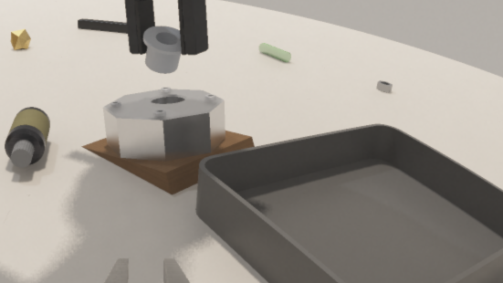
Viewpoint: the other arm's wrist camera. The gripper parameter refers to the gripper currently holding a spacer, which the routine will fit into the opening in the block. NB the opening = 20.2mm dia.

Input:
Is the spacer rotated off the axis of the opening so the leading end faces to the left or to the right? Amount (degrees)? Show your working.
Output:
Leading end at (161,63)
10 mm back along its center line: (164,49)
If it were straight, that would be at (160,46)
The difference has a component of 4.1 px to the right
At about 1.77 px/mm, that's 4.1 / 1.77 = 2.3 mm
Its rear end leans asin(2.3 / 10) = 13° that way, so its leading end points to the left
Answer: 13 degrees left
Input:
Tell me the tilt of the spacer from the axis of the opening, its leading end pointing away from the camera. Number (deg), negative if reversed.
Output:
27
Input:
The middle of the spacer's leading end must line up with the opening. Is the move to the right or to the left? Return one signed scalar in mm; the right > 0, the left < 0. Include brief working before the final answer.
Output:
Leading end at (161,63), opening at (167,99)
Gap along the axis ≈ 21.6 mm
Pushed straight in, it lands at (164,99)
Its miss has a component of 3.7 px to the left
Scale that way ≈ 1.71 px/mm
Offset = 3.7 / 1.71 = 2.2 mm
Answer: 2.2
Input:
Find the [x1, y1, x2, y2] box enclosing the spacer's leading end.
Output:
[144, 53, 177, 73]
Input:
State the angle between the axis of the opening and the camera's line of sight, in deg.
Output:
76
